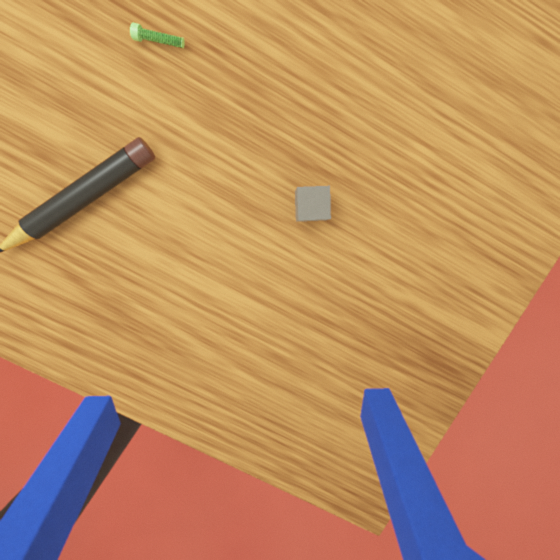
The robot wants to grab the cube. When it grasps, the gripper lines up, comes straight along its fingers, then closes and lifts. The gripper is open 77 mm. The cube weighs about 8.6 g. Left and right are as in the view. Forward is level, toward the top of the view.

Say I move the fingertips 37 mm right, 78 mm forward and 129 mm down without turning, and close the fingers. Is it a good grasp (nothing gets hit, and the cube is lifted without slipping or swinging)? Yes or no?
Yes

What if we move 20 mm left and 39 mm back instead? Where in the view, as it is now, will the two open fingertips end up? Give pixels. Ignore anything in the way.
[62, 525] and [299, 516]

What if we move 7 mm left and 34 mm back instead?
[99, 508] and [336, 500]

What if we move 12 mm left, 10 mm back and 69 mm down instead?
[154, 359] and [303, 355]
